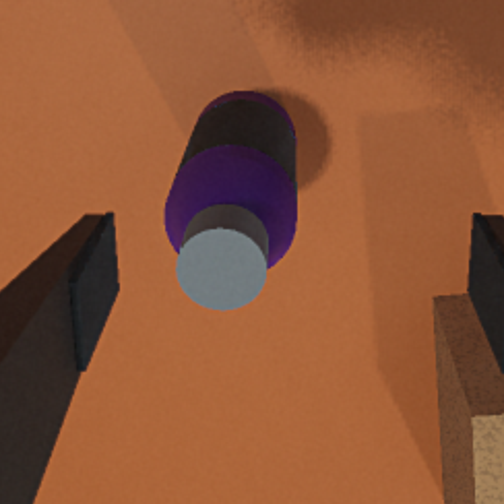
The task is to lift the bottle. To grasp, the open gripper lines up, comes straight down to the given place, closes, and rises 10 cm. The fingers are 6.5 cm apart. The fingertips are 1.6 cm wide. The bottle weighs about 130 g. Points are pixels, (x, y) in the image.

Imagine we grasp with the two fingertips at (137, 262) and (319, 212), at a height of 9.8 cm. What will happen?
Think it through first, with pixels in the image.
Way in: clear.
The fingers overlap it by 2.6 cm from their tips.
Width at the pads: 3.2 cm
Once gripped, the pads press on it about 30° from head-on.
Weight: about 130 g
Center of mass: (236, 184), 0.1 cm horizontally from the middle of where it's gripped
The pads can hold that.
Answer: It's held firmly, and lifts cleanly.
